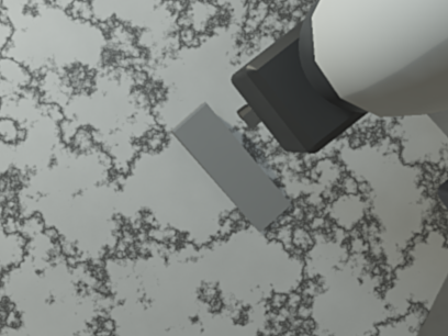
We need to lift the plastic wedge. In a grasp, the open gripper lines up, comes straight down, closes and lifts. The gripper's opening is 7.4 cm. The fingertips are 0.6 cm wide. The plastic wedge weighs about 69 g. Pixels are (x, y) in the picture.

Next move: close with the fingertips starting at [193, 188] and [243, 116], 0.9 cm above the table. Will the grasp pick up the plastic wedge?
Yes.
